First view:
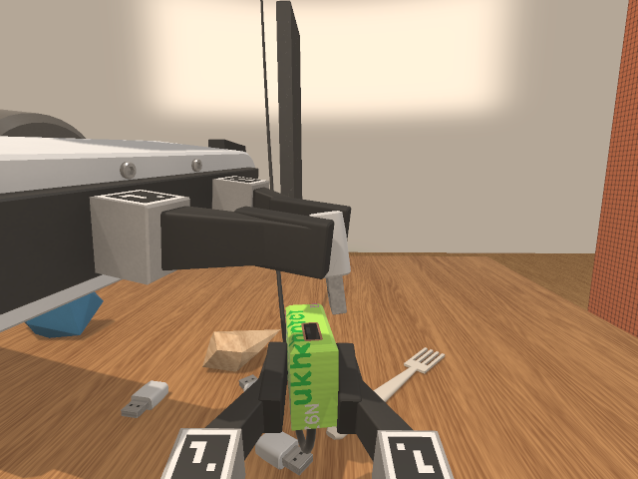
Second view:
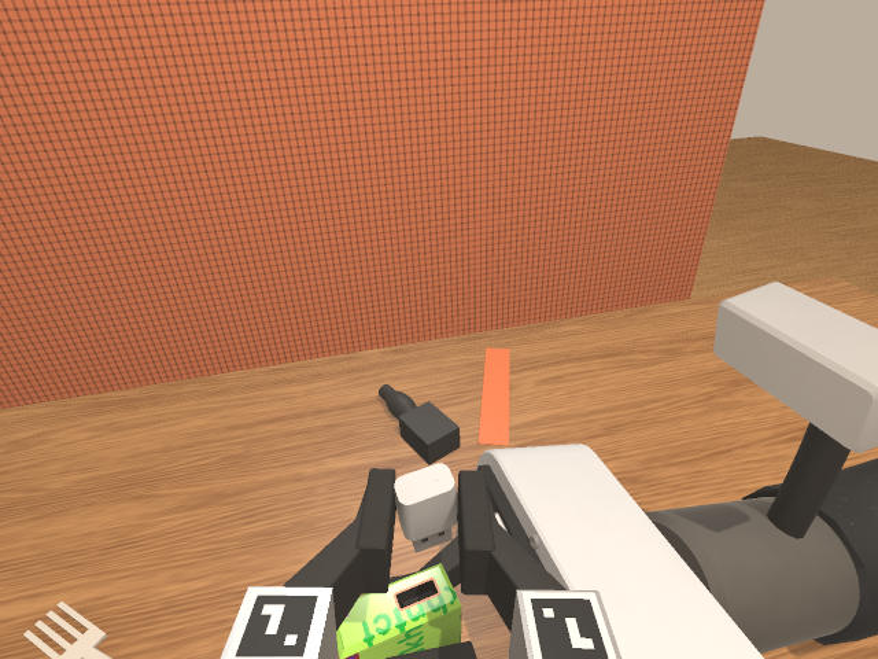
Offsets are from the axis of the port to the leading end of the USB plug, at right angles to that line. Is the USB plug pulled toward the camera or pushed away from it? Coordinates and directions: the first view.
pulled
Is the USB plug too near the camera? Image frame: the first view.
Yes
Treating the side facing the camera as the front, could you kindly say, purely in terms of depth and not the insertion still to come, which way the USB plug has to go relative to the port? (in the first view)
Toward the back
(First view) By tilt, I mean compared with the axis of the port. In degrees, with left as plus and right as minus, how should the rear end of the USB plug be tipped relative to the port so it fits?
-8°
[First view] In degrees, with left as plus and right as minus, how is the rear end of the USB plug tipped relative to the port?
+8°
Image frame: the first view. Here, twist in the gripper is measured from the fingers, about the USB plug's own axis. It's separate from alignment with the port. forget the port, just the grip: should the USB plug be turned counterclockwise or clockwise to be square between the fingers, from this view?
clockwise
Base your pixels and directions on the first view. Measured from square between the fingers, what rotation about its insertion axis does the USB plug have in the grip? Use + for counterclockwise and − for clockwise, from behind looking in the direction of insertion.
20°
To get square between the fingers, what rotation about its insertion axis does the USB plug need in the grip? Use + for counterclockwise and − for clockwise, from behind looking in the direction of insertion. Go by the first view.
-20°
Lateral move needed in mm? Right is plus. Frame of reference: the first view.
-8.6 mm
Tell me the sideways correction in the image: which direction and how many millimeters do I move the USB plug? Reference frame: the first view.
Left, 8.6 mm
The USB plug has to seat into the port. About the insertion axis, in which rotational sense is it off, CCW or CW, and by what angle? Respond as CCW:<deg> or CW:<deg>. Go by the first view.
CW:4
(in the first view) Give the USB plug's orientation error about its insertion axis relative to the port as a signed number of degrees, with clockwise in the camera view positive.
4°
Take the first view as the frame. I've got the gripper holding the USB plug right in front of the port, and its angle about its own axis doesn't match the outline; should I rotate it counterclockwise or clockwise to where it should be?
Rotate it 4° counterclockwise.
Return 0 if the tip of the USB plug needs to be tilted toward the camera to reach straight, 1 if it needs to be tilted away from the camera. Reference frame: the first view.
1
